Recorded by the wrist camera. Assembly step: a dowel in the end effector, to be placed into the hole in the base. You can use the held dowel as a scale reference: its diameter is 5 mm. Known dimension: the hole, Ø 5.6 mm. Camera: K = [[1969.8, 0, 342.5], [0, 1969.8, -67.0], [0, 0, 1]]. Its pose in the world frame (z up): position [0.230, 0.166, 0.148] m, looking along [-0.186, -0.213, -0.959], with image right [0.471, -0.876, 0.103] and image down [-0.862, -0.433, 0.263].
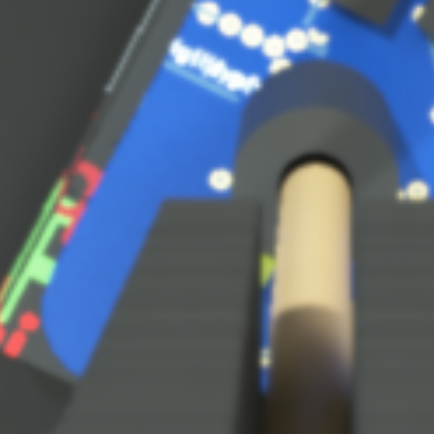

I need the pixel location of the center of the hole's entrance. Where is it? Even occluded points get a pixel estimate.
[315, 188]

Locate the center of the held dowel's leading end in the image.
[315, 197]

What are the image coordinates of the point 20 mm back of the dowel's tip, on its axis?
[311, 306]

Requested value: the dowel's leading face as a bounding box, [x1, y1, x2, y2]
[281, 165, 349, 229]

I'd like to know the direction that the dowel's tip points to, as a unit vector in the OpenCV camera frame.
[0.00, -0.21, 0.98]

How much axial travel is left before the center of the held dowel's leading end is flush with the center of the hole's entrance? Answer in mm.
2 mm

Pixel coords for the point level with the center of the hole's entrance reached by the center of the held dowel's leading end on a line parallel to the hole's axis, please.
[316, 189]

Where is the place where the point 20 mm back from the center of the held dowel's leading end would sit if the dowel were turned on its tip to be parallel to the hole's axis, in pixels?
[312, 306]

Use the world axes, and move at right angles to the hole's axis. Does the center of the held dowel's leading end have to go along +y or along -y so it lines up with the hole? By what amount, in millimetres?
0 mm

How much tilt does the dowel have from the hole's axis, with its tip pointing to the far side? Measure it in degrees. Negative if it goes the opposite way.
0

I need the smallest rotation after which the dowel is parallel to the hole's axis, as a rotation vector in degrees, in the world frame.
[0, 0, 0]

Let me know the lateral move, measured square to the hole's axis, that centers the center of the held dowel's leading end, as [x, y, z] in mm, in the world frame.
[0.0, 0.1, 0.0]

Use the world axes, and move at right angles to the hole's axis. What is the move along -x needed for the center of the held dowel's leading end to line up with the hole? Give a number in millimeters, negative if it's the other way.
0
